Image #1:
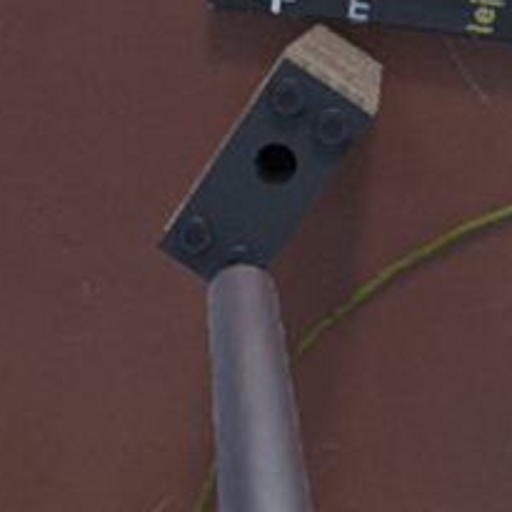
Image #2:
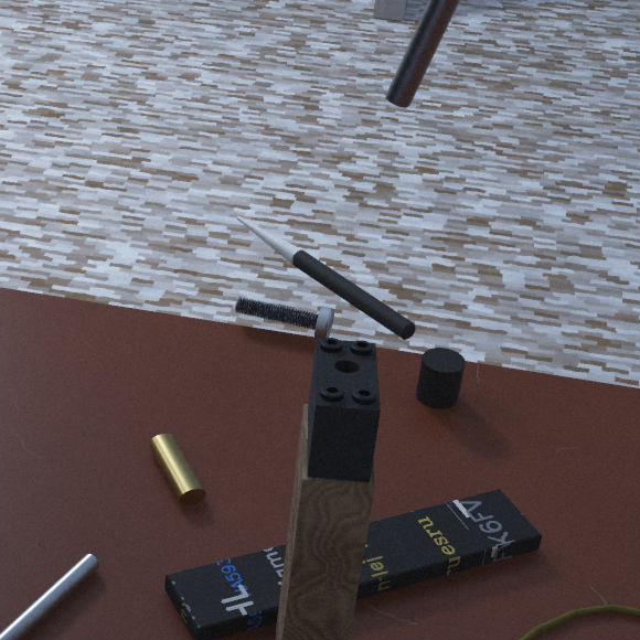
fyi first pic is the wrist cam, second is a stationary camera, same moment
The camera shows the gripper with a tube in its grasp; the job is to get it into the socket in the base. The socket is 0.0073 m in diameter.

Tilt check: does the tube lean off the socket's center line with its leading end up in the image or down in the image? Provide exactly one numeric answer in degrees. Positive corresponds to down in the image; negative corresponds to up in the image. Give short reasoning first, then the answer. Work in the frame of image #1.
Leading end at [242, 295]
30 mm back along its center line: [262, 483]
If it were straight, that would be at [212, 378]
The difference has a component of 110.6 px down in the image
At about 12.89 px/mm, that's 110.6 / 12.89 = 8.6 mm
Its back end leans asin(8.6 / 30) = 17° that way, so its leading end points up in the image
=> -17

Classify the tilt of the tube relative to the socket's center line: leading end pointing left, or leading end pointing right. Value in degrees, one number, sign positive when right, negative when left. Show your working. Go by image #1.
Leading end at [242, 295]
30 mm back along its center line: [262, 483]
If it were straight, that would be at [212, 378]
The difference has a component of 48.7 px right
At about 13.63 px/mm, that's 48.7 / 13.63 = 3.6 mm
Its back end leans asin(3.6 / 30) = 7° that way, so its leading end points left
=> -7

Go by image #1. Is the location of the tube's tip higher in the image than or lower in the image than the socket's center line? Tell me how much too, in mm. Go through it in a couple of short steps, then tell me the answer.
Leading end at [242, 295], socket at [275, 164]
Gap along the axis ≈ 81.5 mm
Pushed straight in, it lands at [276, 200]
Its miss has a component of 36.5 px down in the image
Scale that way ≈ 5.91 px/mm
Offset = 36.5 / 5.91 = 6.2 mm
=> Lower, 6.2 mm
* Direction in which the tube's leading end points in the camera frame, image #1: [-0.04, -0.50, 0.86]
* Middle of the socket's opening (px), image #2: [346, 366]
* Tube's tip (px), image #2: [397, 99]
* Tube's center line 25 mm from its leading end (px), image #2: [438, 12]
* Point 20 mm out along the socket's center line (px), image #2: [355, 304]
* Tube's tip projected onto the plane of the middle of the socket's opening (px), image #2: [359, 376]
